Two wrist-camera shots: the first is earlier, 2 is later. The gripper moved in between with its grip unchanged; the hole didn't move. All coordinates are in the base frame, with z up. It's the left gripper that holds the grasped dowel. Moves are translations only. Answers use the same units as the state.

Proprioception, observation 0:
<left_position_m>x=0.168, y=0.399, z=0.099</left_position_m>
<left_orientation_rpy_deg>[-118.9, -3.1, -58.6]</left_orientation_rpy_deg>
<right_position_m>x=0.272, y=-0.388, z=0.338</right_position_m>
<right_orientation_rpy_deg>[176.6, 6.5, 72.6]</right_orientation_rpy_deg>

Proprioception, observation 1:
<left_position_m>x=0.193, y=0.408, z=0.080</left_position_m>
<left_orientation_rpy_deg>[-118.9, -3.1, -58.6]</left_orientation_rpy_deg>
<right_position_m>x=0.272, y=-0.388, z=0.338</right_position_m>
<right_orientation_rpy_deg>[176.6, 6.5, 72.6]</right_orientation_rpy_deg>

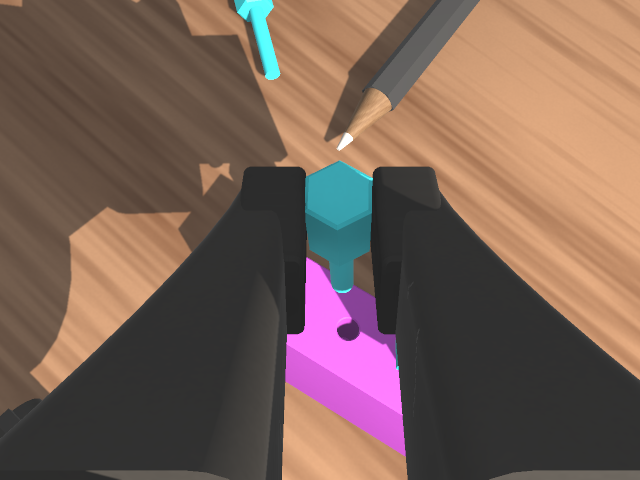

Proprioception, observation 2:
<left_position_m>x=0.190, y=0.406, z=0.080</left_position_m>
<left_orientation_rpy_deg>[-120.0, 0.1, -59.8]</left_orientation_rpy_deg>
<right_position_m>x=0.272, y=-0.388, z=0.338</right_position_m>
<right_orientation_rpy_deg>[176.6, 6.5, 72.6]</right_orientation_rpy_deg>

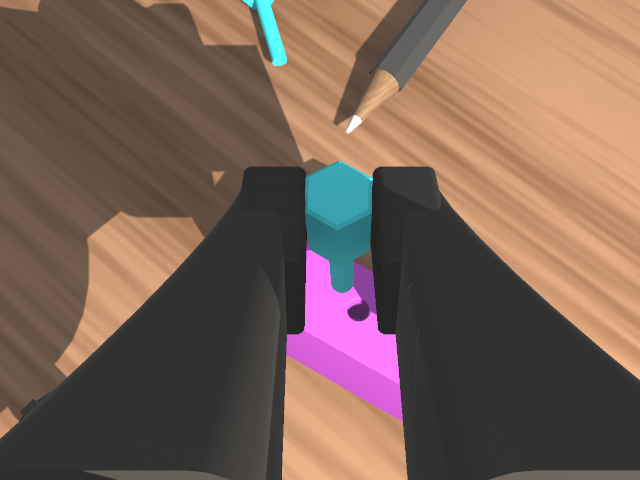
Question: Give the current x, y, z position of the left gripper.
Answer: x=0.190, y=0.406, z=0.080
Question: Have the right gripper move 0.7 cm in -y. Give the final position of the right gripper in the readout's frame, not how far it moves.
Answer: x=0.272, y=-0.395, z=0.338
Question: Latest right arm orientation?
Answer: [176.6, 6.5, 72.6]
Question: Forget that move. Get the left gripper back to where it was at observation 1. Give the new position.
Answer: x=0.193, y=0.408, z=0.080
